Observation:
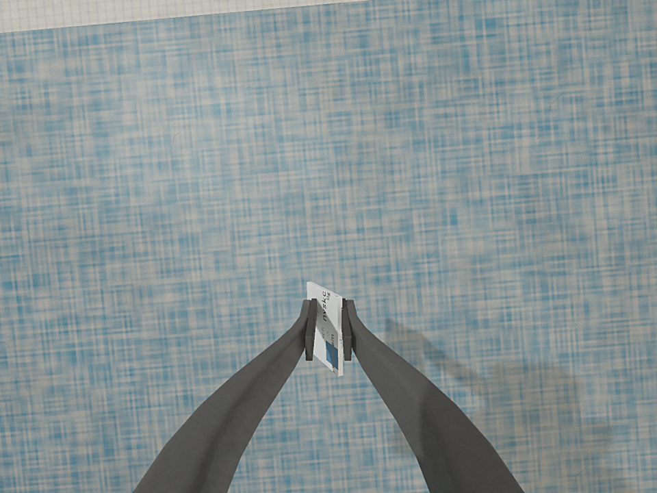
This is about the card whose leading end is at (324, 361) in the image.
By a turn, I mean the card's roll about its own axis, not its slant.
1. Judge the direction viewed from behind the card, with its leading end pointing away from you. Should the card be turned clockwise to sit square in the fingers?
Yes
